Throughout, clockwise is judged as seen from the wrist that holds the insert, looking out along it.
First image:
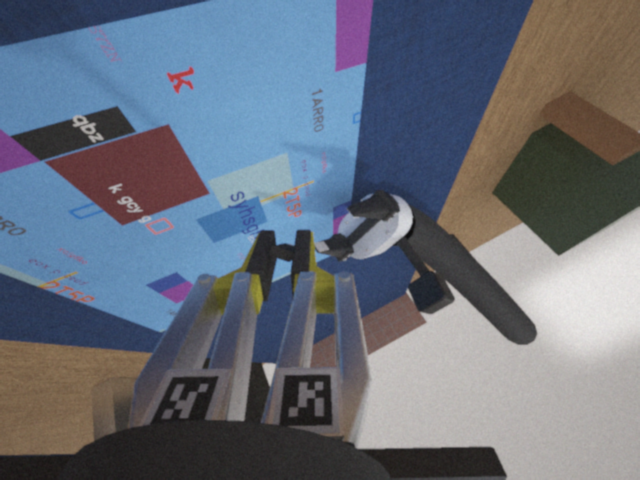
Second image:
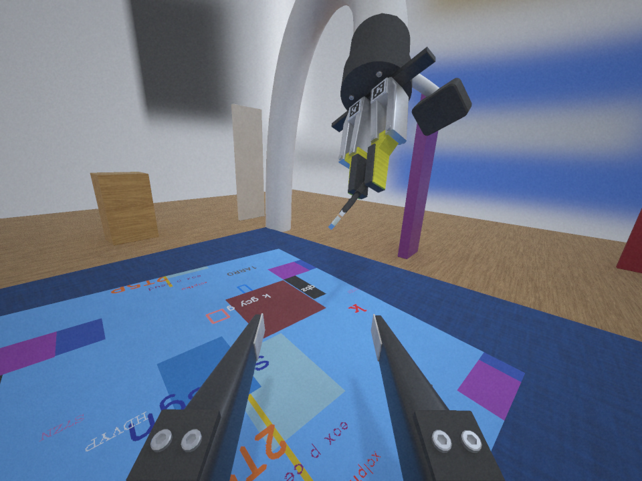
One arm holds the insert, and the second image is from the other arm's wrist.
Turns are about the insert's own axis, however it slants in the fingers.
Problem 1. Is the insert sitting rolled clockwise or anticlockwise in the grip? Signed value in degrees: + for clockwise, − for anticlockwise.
19.7
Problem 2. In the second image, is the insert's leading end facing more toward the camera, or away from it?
toward
